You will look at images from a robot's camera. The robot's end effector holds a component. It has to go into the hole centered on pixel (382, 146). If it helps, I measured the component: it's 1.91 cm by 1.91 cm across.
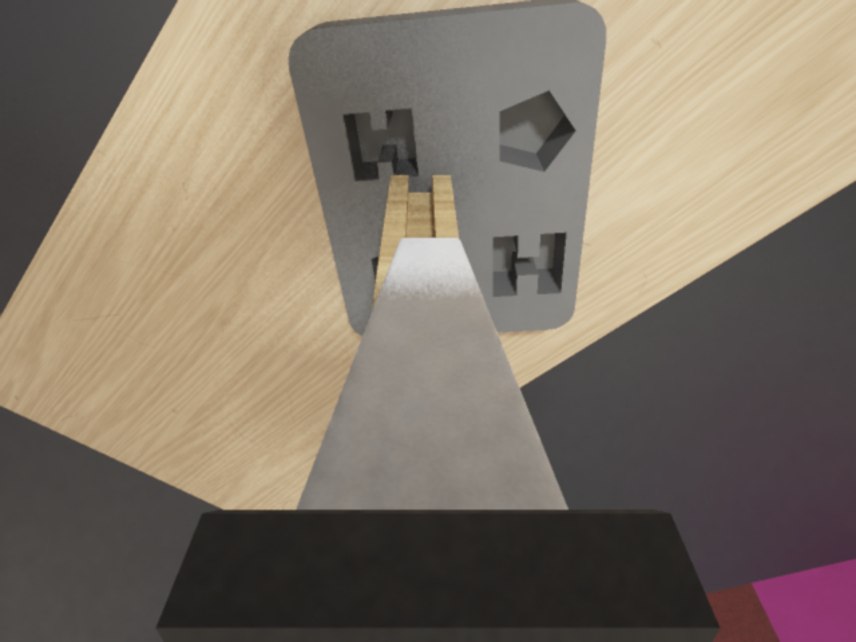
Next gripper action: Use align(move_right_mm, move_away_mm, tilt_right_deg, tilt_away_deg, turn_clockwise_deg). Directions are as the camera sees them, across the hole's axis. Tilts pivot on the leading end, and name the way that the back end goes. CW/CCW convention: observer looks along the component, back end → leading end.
align(-16.1, -12.4, -2, 1, -5)

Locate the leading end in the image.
(420, 203)

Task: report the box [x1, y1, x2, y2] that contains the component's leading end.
[391, 175, 450, 229]

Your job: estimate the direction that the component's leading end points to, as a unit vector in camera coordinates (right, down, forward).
[-0.01, -0.60, 0.80]

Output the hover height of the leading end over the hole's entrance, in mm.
9.2

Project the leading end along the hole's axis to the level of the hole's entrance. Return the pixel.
(422, 192)

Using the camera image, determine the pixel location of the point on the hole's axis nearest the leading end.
(379, 156)
